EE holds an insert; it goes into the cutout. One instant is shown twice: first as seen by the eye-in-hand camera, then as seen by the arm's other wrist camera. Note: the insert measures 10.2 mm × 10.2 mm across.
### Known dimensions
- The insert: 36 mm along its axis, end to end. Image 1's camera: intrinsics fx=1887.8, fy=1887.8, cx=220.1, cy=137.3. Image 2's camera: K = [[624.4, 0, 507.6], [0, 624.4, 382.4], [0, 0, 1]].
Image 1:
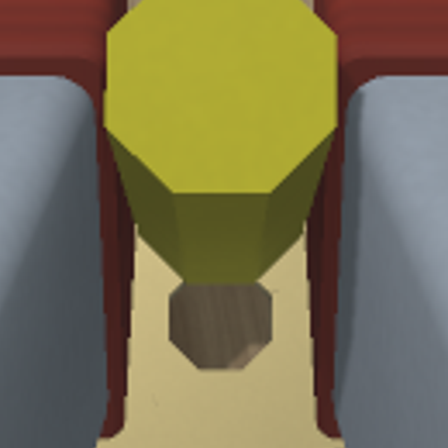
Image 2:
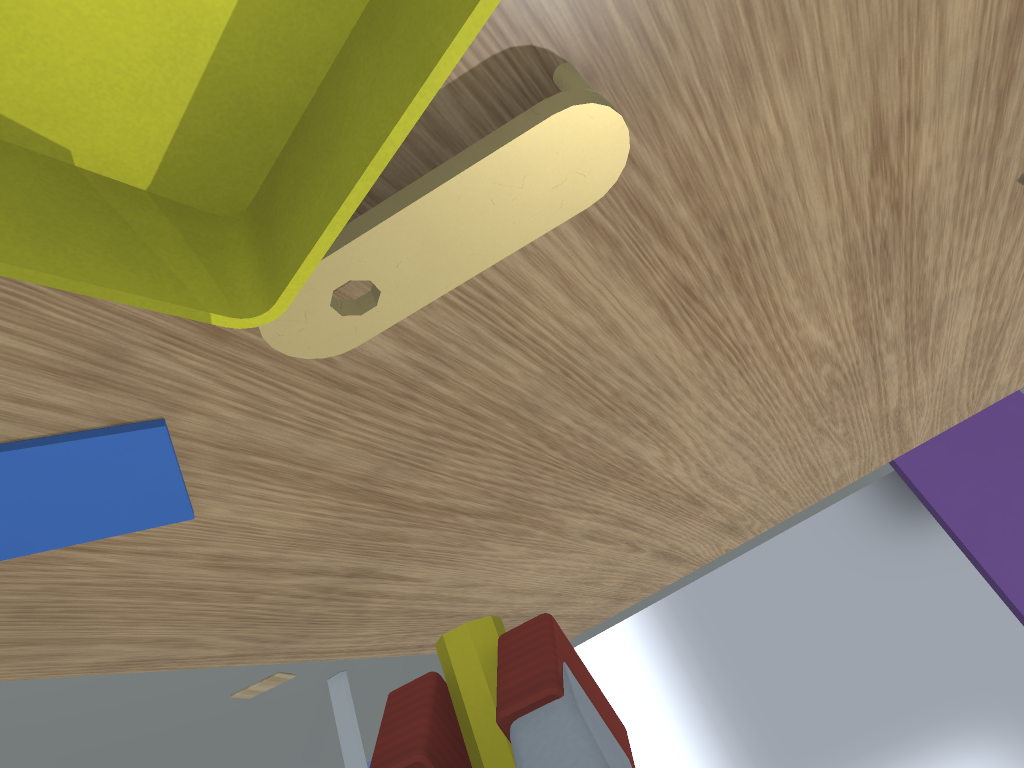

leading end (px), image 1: [220, 203]
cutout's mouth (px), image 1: [220, 317]
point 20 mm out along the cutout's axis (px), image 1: [220, 297]
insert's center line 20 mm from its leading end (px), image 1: [220, 144]
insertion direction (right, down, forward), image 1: [0.00, 0.19, 0.98]
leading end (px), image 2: [468, 631]
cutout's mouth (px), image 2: [355, 298]
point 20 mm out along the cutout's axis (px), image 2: [378, 366]
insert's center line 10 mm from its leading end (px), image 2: [490, 696]
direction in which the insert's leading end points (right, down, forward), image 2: [-0.36, -0.76, 0.53]
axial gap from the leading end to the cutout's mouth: 7.6 cm
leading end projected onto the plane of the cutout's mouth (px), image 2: [355, 298]
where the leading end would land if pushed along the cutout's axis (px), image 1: [220, 318]
